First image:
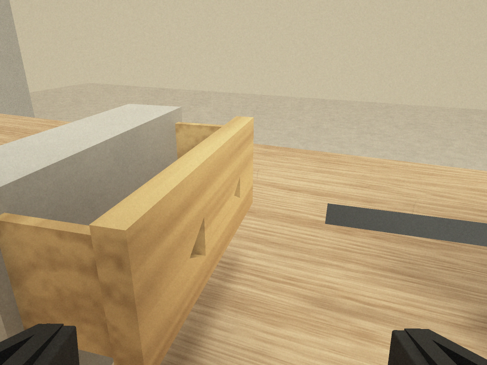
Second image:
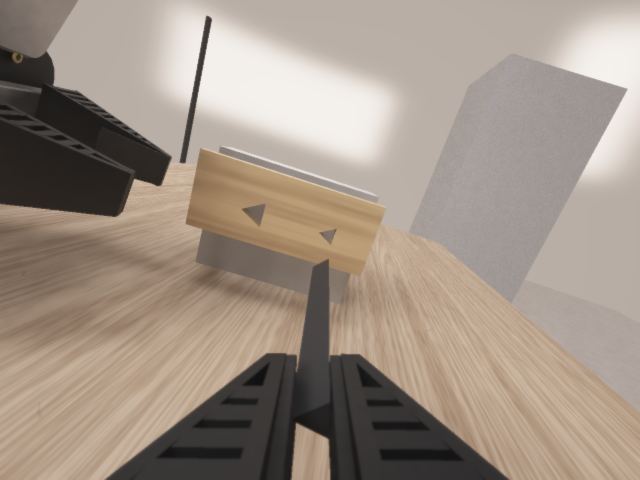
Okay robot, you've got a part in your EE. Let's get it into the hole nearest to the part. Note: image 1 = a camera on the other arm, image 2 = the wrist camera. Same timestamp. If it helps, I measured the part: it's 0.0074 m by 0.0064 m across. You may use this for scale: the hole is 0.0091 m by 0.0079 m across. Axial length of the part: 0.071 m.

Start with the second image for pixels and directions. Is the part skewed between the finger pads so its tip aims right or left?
Right
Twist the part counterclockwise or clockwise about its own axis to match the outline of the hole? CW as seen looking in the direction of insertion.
Clockwise
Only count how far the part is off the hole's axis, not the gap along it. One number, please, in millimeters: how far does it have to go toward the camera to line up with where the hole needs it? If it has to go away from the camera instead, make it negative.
+4.3 mm
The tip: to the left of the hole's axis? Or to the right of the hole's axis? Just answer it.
Left
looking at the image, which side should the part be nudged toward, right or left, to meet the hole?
right
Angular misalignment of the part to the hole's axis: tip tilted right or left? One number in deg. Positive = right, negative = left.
+1
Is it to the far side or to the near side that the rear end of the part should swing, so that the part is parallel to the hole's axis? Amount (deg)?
1 degree to the far side
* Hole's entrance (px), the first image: (238, 189)
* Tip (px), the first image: (326, 215)
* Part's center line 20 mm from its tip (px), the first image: (387, 223)
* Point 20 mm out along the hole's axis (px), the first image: (292, 195)
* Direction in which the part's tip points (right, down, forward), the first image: [-0.96, -0.11, 0.26]
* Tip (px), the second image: (323, 267)
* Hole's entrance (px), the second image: (328, 235)
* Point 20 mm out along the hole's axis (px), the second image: (330, 247)
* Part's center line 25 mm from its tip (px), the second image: (322, 294)
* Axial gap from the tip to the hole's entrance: 0.0321 m
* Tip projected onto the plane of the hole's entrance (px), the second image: (322, 244)
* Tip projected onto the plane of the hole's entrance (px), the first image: (237, 204)
